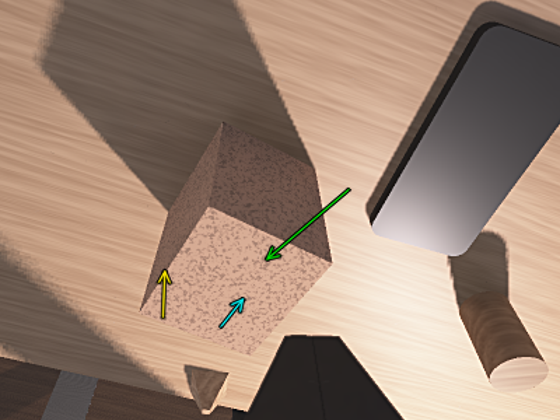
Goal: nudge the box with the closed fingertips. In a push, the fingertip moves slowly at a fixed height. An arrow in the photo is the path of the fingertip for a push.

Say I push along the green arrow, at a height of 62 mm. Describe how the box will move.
It slides, and turns clockwise by about 15° (seen from above).
